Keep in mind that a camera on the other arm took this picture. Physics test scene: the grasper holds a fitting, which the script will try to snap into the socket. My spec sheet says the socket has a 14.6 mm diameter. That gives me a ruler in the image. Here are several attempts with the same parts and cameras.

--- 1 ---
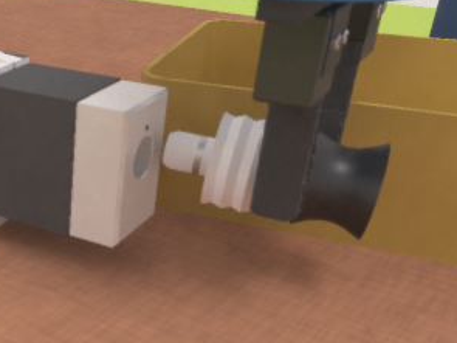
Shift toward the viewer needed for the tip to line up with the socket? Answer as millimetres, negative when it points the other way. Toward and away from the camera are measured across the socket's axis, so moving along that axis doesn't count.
+9.2

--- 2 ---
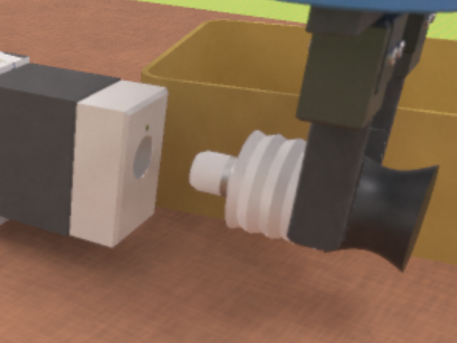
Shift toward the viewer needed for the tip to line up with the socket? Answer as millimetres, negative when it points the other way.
0.0

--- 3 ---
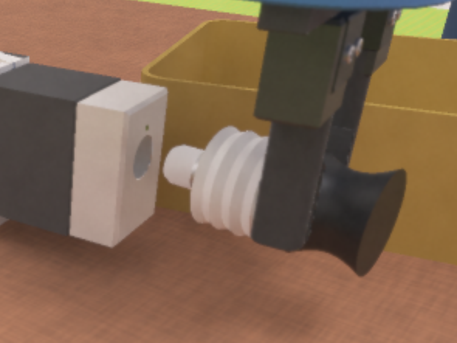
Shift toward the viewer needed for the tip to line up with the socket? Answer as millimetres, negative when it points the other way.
-2.5

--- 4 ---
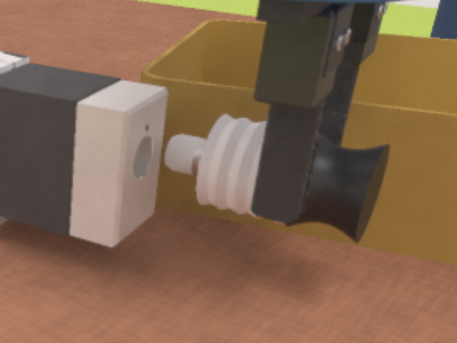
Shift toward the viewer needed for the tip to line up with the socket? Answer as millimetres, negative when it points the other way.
+15.7

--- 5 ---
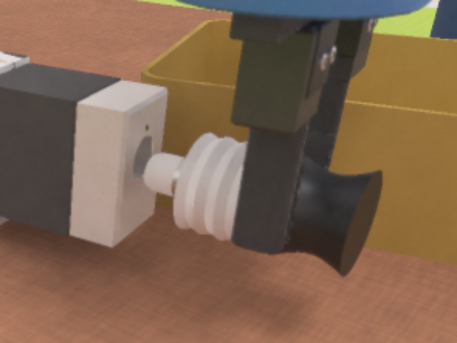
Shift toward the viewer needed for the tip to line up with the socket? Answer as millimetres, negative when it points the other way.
-4.2

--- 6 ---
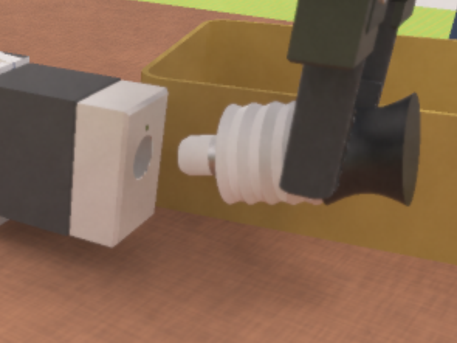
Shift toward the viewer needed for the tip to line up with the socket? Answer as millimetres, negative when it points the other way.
+1.3

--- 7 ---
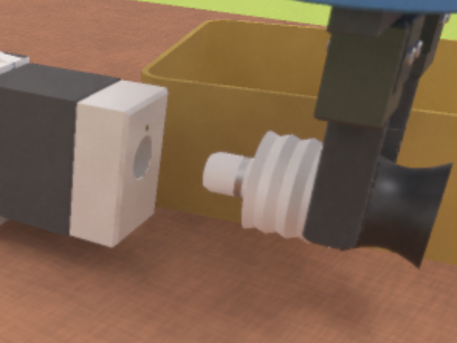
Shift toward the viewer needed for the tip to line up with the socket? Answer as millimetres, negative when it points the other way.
+2.3

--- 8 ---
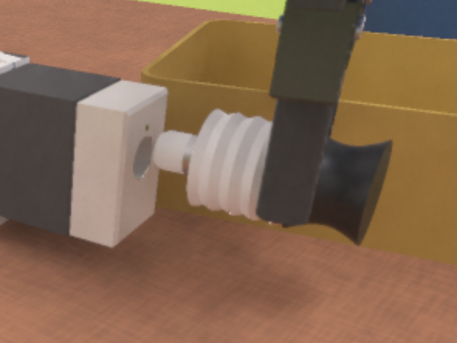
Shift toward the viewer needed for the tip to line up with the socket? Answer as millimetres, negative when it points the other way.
-1.8
